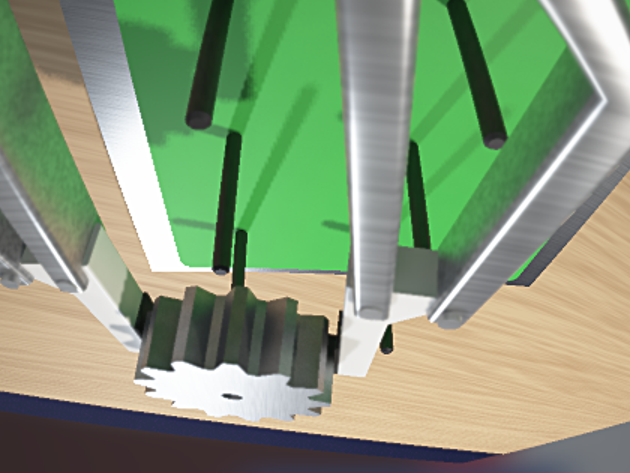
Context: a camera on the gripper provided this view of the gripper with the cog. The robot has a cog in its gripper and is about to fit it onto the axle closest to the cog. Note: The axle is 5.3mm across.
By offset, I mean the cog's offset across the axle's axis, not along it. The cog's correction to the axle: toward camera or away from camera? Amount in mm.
Away from camera, 5.8 mm.

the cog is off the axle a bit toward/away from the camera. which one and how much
toward, 5.8 mm

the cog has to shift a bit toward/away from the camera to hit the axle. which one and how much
away, 5.8 mm

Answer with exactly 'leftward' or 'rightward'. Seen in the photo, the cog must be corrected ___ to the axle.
leftward

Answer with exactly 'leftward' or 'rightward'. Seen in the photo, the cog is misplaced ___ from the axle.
rightward

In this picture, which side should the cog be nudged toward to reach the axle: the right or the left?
It should be nudged toward the left.

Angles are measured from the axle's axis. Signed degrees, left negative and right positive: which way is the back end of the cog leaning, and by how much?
-5°

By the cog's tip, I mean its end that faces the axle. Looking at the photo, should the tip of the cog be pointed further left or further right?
It should be pointed further left.

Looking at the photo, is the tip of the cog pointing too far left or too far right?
It's pointing too far right.
